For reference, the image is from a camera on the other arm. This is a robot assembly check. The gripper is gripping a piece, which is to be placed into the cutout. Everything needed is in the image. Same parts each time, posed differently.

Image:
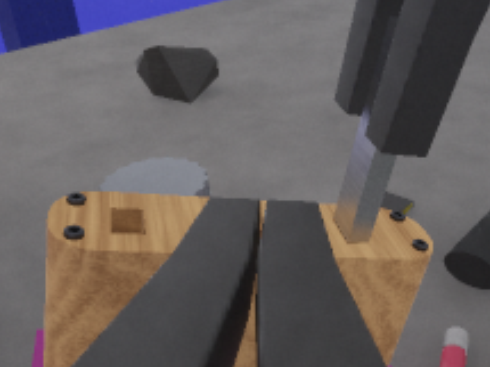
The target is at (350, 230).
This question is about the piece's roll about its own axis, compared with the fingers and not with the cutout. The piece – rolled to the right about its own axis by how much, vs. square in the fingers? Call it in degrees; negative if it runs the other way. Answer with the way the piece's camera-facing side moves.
0.0

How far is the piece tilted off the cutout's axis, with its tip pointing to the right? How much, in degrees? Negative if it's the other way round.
0.0

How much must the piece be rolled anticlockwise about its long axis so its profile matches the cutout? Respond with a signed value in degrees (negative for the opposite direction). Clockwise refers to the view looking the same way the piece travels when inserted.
0.0

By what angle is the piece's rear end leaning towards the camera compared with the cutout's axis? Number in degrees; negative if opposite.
0.0
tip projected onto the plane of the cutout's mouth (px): (350, 230)
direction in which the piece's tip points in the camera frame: [-0.20, 0.86, 0.46]

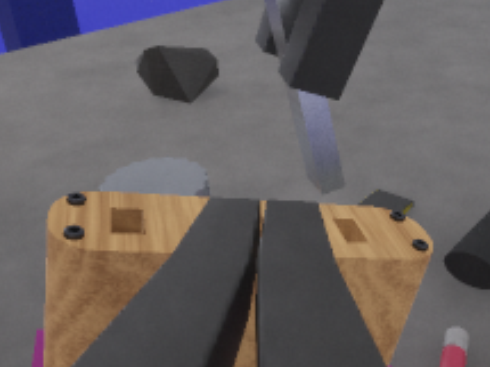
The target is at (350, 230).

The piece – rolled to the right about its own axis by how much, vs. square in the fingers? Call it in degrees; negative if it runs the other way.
2.6

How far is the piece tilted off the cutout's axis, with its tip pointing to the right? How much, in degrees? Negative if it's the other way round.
24.5

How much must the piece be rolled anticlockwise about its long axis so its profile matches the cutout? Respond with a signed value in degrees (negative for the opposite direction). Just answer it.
-1.1
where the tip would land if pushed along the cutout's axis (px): (313, 229)
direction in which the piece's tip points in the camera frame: [0.23, 0.86, 0.46]

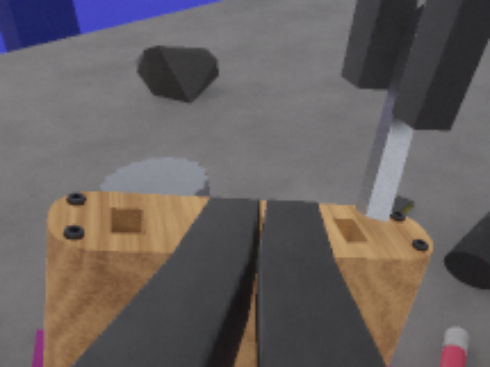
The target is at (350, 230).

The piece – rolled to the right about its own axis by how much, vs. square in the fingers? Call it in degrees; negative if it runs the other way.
-23.9

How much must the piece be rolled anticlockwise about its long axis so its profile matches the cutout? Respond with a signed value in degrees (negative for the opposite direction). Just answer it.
12.9

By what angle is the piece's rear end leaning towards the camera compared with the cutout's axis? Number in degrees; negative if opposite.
-21.9
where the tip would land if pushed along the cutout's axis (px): (366, 229)
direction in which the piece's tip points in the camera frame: [-0.25, 0.96, 0.10]
